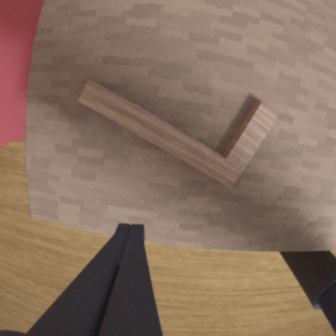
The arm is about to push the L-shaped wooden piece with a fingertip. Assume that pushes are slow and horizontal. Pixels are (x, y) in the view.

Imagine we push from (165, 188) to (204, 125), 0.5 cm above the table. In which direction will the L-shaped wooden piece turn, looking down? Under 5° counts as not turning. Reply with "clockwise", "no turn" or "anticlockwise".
anticlockwise
